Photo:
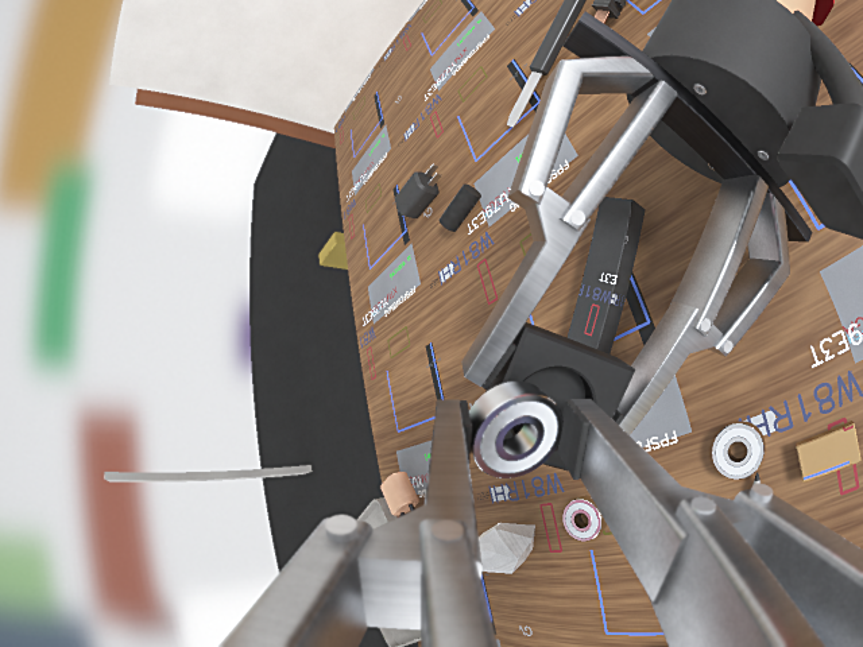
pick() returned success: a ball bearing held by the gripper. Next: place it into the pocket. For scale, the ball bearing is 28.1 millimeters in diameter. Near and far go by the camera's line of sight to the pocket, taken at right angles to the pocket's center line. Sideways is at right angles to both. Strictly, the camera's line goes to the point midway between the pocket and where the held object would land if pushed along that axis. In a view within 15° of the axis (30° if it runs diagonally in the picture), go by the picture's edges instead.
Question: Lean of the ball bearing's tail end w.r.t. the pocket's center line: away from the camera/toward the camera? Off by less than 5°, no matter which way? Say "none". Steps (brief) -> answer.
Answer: If it were straight, the ball bearing would be seen about 27° from end-on
It's seen about 39° from end-on
Its tail end leans 39 - 27 = 12° away from the camera, so its leading end points toward the camera
So: Away
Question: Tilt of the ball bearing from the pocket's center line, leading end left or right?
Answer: Left
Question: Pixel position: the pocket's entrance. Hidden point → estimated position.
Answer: [553, 410]
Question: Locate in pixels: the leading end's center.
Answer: [508, 424]
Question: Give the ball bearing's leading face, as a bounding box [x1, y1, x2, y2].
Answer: [463, 381, 549, 462]
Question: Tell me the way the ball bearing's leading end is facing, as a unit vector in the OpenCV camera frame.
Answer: [-0.22, -0.28, 0.94]
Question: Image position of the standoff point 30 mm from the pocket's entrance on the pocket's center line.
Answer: [583, 455]
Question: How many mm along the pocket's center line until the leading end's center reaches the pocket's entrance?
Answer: 8.0 mm
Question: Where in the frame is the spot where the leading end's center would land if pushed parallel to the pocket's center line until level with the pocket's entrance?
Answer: [504, 413]
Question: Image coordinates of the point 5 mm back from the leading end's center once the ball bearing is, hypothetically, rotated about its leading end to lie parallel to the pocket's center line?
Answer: [511, 431]
